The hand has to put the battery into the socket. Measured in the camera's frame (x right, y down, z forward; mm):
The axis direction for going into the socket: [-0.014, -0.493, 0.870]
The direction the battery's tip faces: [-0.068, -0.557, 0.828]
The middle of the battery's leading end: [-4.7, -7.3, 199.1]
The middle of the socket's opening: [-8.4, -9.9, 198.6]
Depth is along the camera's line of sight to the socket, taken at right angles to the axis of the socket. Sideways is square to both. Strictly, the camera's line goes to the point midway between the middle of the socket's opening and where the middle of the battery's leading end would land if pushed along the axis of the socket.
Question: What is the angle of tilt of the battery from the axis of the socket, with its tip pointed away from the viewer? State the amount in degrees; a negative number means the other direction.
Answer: -4
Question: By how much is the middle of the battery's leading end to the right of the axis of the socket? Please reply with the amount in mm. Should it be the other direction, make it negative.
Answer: 3.7
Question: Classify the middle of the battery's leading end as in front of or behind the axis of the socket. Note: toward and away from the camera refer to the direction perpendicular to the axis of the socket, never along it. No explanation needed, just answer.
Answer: behind
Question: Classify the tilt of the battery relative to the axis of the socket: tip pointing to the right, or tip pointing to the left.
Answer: left
